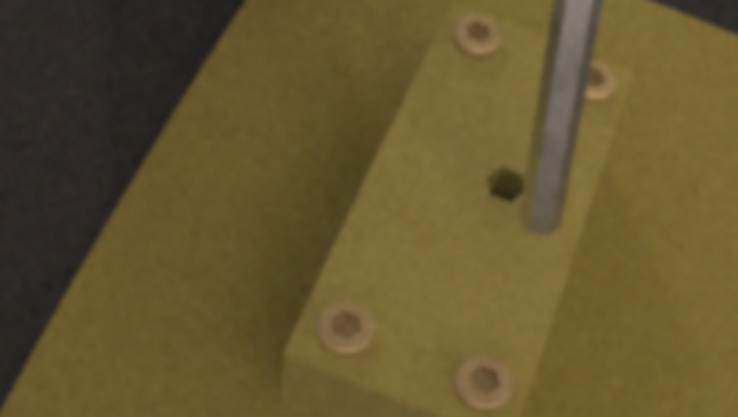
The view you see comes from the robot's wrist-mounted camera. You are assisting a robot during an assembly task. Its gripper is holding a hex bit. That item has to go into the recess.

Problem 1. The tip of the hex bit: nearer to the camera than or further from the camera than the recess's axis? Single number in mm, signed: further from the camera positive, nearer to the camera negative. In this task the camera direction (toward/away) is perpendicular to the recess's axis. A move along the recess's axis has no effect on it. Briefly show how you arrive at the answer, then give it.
Tip at (539, 223), recess at (506, 183)
Gap along the axis ≈ 6.6 mm
Pushed straight in, it lands at (528, 248)
Its miss has a component of 51.0 px nearer to the camera
Scale that way ≈ 6.56 px/mm
Offset = 51.0 / 6.56 = 7.8 mm
=> -7.8

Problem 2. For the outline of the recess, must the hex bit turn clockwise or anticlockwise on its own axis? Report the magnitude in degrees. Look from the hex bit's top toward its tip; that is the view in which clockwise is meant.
clockwise, 10 degrees

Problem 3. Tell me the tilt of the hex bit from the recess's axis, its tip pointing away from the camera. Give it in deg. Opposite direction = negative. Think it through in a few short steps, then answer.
Tip at (539, 223)
30 mm back along its center line: (575, 17)
If it were straight, that would be at (604, 83)
The difference has a component of 60.0 px further from the camera
At about 7.28 px/mm, that's 60.0 / 7.28 = 8.2 mm
Its top leans asin(8.2 / 30) = 16° that way, so its tip points nearer to the camera
=> -16

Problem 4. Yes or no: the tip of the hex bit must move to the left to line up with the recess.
yes

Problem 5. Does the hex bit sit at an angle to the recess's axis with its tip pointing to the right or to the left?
right

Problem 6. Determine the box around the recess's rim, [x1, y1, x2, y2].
[487, 166, 525, 200]
